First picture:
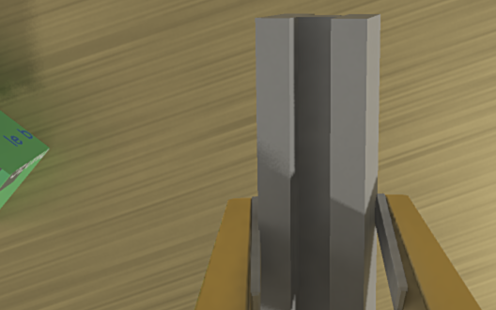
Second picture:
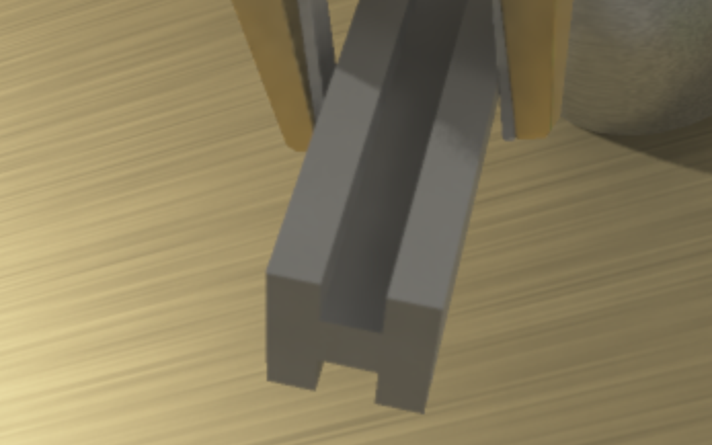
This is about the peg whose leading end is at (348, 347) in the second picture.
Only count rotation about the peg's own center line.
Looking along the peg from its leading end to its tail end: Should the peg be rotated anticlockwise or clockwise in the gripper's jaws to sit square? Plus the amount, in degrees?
Anticlockwise, 18 degrees
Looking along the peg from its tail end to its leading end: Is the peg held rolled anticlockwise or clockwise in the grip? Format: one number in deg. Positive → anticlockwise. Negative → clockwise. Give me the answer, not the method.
18
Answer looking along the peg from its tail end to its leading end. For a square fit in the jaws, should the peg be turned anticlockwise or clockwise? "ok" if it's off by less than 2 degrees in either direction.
Clockwise
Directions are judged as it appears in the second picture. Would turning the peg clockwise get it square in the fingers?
No
